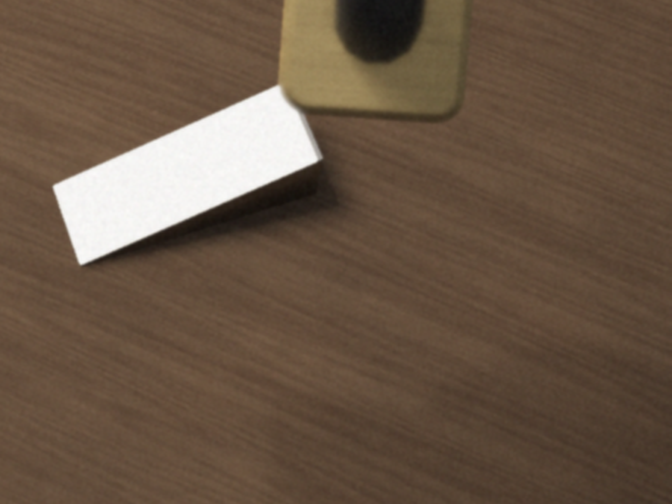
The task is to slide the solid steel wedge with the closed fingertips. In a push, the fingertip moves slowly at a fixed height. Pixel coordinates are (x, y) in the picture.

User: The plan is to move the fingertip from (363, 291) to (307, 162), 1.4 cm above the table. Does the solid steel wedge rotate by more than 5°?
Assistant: Yes
